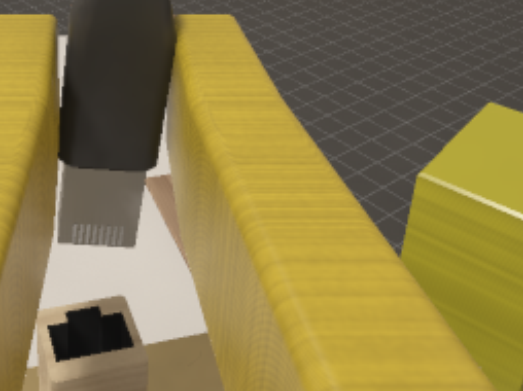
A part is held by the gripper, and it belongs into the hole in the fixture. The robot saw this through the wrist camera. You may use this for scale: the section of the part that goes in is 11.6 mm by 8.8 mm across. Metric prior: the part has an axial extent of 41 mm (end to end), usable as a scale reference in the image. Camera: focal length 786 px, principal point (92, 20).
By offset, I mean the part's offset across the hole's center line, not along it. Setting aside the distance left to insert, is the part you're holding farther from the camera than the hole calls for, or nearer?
Farther
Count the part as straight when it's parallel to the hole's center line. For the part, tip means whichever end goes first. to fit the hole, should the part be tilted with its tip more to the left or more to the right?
right
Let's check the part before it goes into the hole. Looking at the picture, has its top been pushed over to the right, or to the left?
Right
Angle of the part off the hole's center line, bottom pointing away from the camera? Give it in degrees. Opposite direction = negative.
-1
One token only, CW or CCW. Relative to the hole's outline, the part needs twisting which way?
CCW
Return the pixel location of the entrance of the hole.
(90, 336)
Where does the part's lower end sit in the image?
(95, 232)
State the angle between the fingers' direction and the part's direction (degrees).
92
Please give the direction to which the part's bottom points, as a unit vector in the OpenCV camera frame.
[-0.10, 0.91, 0.40]
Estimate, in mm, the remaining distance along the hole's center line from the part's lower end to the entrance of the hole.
16.5 mm
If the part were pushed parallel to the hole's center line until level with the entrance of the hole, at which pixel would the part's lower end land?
(95, 313)
